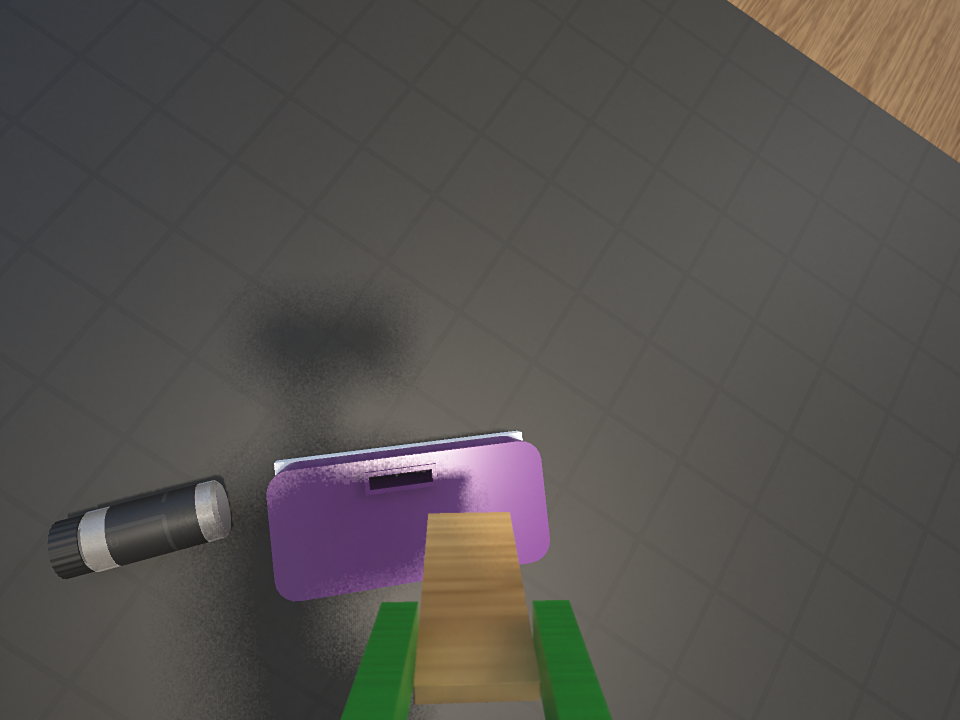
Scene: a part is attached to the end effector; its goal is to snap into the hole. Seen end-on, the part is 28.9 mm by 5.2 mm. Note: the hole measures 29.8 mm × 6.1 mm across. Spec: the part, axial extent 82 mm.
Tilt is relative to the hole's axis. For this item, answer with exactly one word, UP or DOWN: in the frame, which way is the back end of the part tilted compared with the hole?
DOWN

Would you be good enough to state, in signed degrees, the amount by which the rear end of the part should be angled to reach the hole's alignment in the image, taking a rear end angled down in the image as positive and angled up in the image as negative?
-16.4°

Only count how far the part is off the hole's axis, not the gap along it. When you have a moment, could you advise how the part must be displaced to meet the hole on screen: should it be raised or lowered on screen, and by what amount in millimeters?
Raised, 3.6 mm

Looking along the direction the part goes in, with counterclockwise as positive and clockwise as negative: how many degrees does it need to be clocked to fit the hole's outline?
4.3°

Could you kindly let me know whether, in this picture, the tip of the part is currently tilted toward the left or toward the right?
The tip is tilted toward the right.

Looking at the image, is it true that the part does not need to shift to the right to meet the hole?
Yes

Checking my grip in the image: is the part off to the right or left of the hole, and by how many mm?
Right, 19.5 mm

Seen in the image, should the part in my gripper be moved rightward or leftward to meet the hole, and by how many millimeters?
Leftward, 19.5 mm
